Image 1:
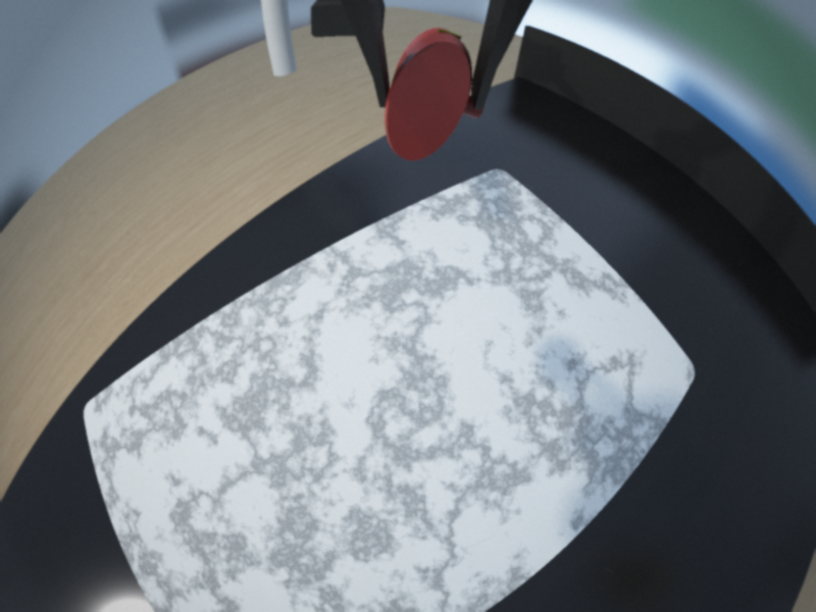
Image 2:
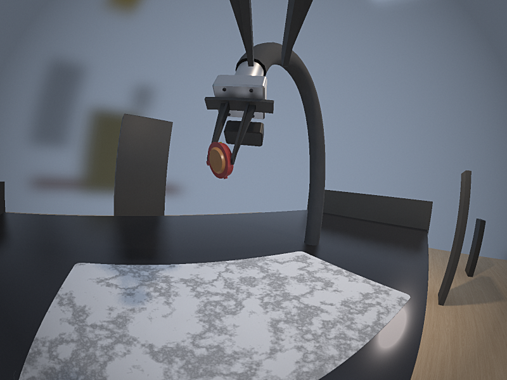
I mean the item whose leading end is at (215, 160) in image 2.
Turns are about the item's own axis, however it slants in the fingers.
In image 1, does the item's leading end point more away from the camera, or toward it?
away

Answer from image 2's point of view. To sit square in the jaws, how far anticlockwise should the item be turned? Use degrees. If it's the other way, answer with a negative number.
-18

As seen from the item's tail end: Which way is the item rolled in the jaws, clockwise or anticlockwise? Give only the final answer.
clockwise
